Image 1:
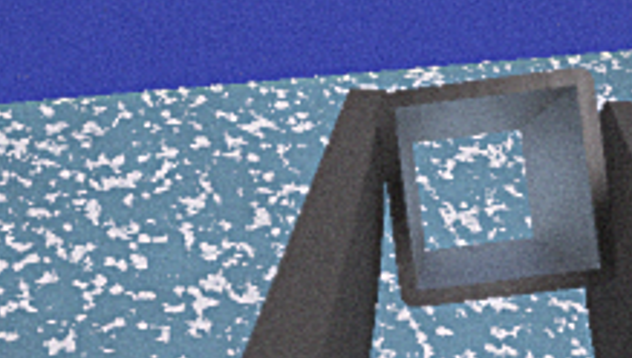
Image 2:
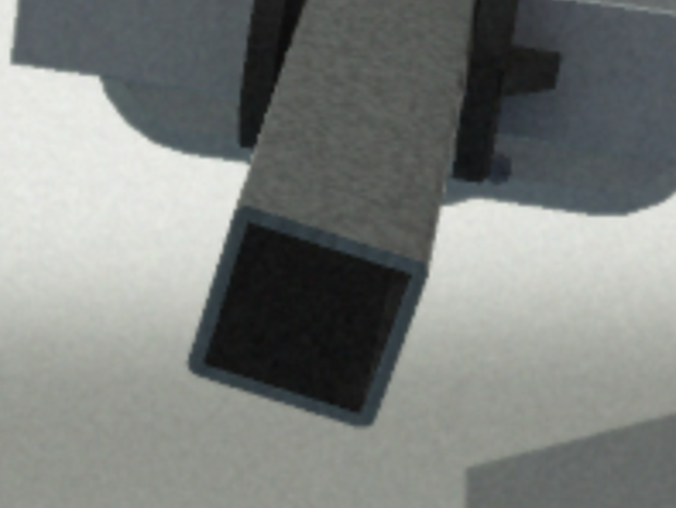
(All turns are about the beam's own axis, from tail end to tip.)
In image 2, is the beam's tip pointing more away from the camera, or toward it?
toward

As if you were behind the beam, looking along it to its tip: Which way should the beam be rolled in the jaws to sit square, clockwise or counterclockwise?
clockwise
